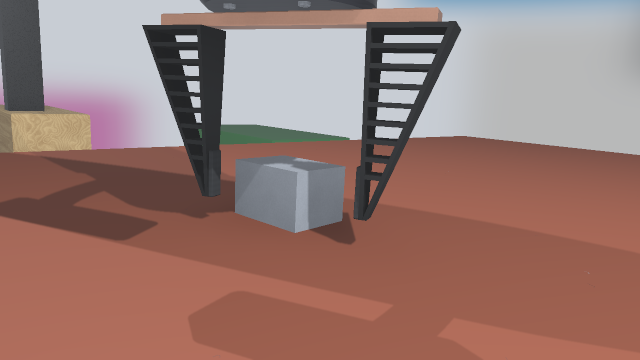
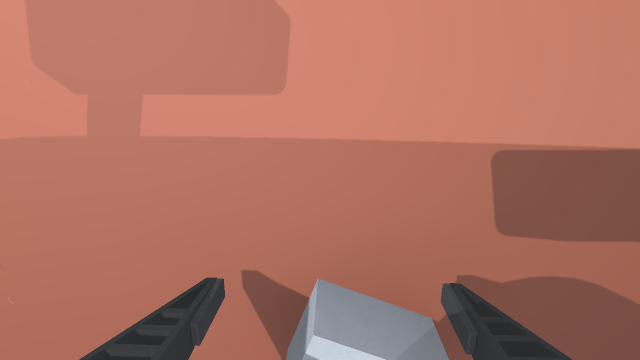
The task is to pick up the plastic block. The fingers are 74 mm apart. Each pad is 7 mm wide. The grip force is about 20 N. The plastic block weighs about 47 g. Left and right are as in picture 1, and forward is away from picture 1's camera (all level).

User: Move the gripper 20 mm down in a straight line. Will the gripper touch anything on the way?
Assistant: Yes
